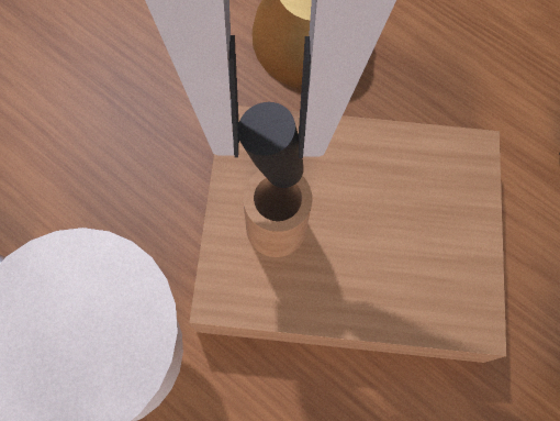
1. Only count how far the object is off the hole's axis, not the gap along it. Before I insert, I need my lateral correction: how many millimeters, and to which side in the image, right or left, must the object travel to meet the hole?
1.3 mm, left
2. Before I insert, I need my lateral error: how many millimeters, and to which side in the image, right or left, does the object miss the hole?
1.3 mm, right
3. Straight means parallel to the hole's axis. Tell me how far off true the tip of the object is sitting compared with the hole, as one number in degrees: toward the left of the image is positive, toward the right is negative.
-10°
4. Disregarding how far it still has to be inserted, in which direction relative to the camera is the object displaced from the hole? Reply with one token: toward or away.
away
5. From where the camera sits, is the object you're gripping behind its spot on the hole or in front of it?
Behind
